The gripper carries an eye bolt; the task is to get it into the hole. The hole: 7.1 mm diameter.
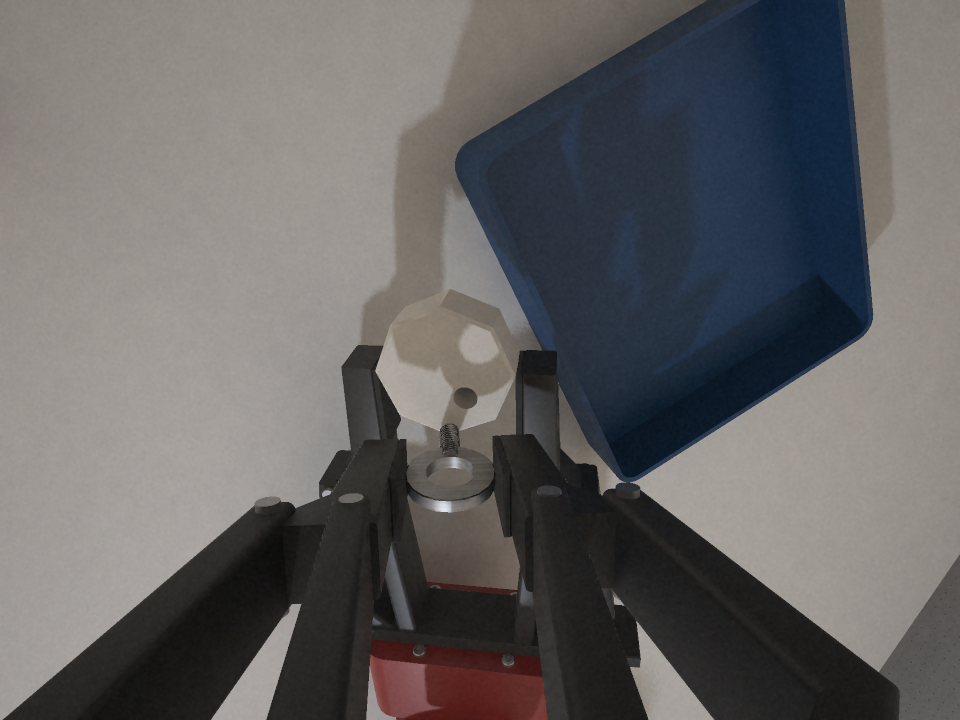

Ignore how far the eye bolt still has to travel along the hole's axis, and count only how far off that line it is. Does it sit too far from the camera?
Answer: Yes.
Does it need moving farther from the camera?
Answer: No.
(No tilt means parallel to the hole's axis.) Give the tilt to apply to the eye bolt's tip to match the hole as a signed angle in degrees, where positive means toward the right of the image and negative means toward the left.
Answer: +11°
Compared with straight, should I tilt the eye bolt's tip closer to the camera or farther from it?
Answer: Closer to the camera.
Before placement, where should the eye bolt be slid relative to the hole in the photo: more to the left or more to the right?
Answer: It should be slid more to the right.
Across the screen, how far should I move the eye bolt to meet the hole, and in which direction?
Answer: 1.2 mm to the right
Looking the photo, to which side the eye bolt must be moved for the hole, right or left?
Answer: Right
